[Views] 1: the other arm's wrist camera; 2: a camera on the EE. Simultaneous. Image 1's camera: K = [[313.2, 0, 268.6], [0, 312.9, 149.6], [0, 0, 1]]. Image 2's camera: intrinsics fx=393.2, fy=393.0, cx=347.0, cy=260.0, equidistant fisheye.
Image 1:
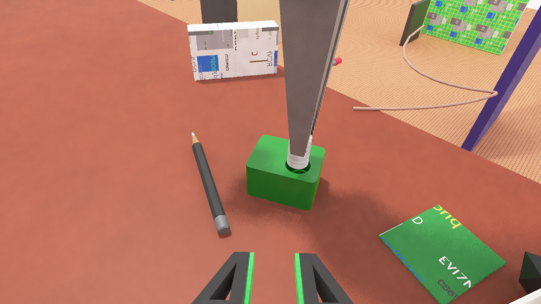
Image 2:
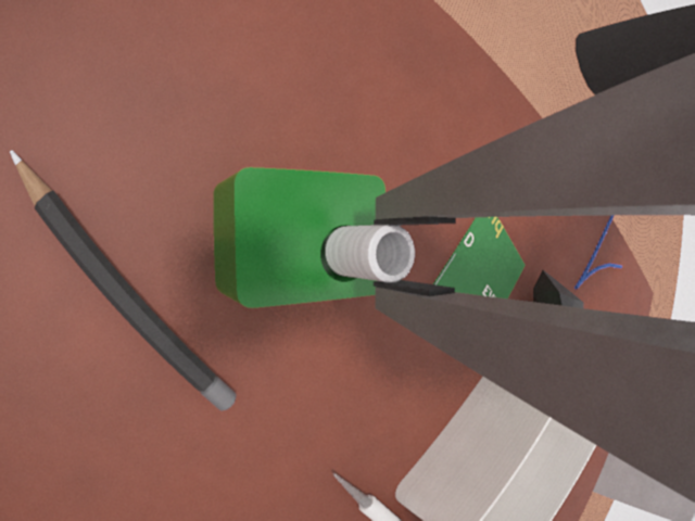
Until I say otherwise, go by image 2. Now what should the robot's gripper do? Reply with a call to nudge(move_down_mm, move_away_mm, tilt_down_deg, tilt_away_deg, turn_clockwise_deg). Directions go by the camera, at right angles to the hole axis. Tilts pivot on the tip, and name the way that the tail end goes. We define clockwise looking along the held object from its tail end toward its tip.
nudge(1.0, 0.8, 0, 0, 0)
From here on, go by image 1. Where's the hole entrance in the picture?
[297, 164]
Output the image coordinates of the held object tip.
[297, 161]
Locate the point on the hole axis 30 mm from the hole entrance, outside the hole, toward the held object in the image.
[301, 135]
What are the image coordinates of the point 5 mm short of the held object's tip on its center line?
[298, 157]
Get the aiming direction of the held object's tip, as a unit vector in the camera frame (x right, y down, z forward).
[-0.03, 0.76, 0.65]
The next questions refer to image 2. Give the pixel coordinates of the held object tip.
[347, 251]
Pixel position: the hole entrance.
[345, 253]
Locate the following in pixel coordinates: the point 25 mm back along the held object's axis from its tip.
[390, 253]
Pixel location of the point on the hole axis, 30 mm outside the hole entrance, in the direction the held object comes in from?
[398, 257]
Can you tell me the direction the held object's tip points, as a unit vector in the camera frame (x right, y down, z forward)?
[-0.52, -0.05, 0.85]
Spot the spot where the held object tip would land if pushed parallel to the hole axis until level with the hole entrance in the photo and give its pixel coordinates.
[344, 250]
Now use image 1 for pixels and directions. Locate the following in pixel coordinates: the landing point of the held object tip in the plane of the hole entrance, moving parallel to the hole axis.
[297, 163]
